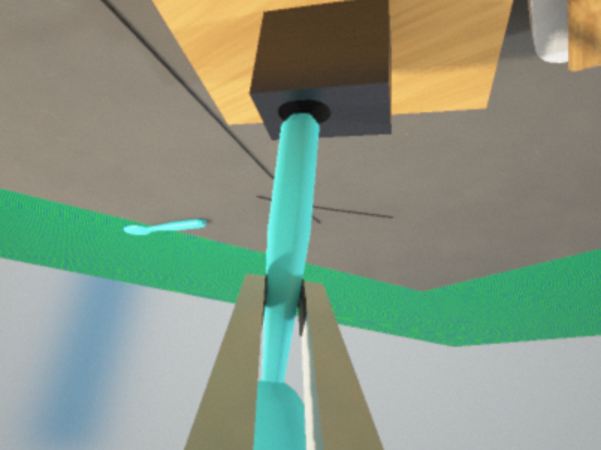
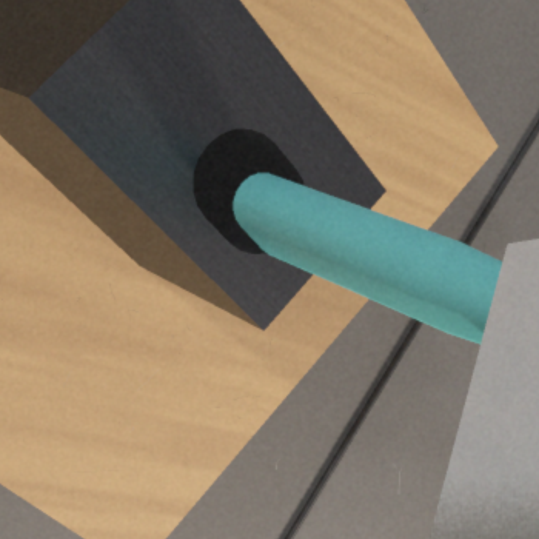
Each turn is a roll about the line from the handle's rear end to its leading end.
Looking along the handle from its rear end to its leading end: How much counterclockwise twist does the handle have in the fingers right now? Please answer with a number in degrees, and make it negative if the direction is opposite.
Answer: +21
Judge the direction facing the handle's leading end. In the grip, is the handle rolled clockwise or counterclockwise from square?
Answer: Clockwise
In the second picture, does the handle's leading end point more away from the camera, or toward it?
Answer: Away
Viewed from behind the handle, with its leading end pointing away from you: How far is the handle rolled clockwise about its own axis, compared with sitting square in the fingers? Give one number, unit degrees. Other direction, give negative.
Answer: -21
